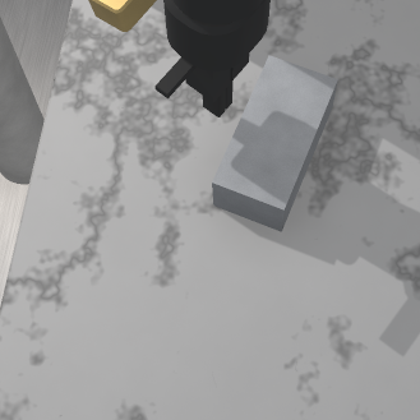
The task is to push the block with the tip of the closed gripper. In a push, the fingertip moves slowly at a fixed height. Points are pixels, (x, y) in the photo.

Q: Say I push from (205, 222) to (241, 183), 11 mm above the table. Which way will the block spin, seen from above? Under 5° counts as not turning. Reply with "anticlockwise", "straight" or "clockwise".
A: straight
